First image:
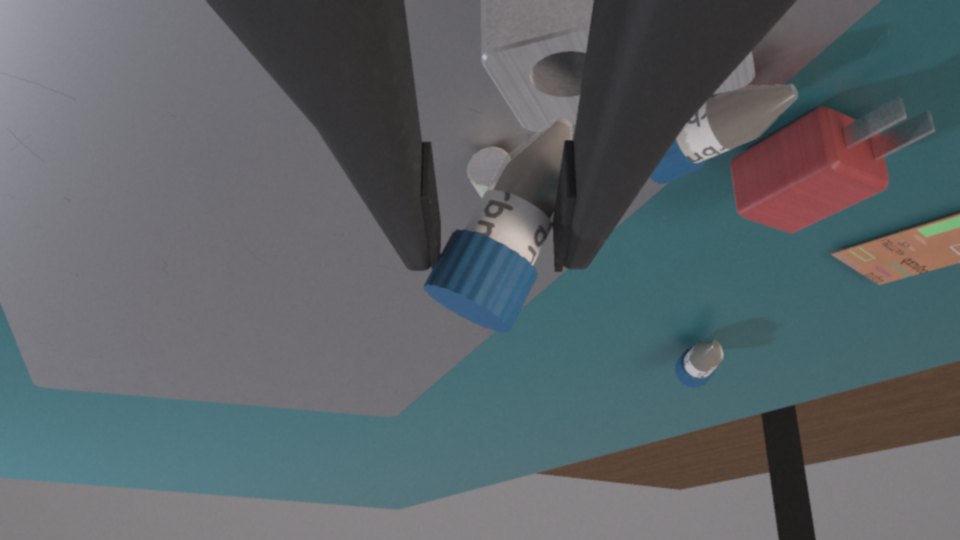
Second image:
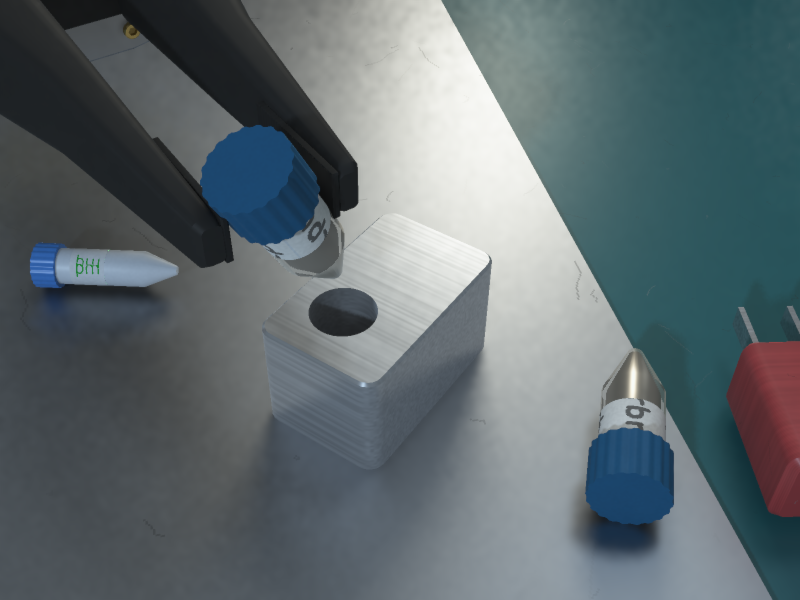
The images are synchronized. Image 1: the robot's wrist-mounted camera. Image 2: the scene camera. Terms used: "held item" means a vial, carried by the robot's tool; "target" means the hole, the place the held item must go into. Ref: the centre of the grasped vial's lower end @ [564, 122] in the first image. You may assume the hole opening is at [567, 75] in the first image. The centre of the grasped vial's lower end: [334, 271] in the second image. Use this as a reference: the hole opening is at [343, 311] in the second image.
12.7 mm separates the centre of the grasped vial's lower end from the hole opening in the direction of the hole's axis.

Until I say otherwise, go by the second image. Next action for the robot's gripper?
Tilt the vial's rear end 20 degrees right and 20 degrees away from the camera, pivoting on its leading end. Move the vial 1.5 mm right. Then slide it straight in.
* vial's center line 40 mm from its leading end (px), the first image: [477, 288]
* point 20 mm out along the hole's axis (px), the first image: [571, 155]
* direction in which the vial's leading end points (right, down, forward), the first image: [0.45, -0.86, 0.25]
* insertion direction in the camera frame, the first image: [0.00, -0.92, 0.40]
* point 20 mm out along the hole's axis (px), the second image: [340, 246]
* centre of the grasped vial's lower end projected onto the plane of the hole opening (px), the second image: [336, 311]
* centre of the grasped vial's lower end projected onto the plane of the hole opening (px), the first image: [561, 72]

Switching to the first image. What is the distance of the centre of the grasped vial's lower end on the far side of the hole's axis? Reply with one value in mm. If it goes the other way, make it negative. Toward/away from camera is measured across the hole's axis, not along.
-1.0
